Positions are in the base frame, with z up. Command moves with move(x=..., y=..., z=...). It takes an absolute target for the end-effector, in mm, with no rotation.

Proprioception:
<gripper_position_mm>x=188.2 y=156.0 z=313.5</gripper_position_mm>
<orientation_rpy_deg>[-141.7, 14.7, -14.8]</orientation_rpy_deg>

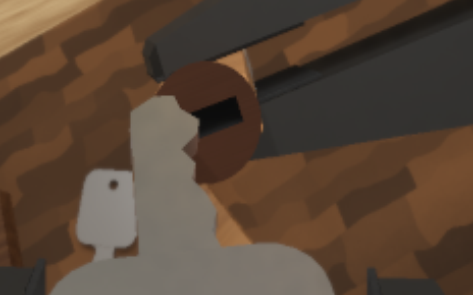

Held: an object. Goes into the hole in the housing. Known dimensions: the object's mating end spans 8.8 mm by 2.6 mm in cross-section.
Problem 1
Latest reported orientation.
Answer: [-141.7, 14.7, -14.8]

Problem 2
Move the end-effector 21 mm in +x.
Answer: move(x=209.2, y=156.0, z=313.5)
